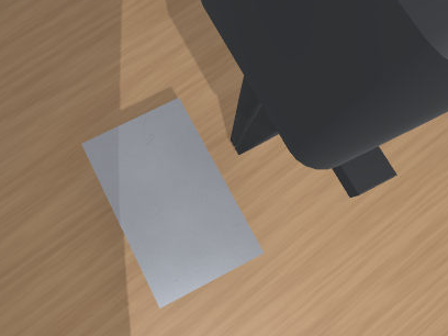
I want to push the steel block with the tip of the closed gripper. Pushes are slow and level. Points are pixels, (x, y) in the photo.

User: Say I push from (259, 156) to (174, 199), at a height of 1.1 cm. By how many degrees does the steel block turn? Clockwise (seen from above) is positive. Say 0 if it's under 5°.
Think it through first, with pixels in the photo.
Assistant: In the photo, it goes mostly left.
The center of mass is at (170, 201).
The push's line passes through the center of mass.
Pushing left, through the center of mass, slides it with almost no turn.
Answer: 0
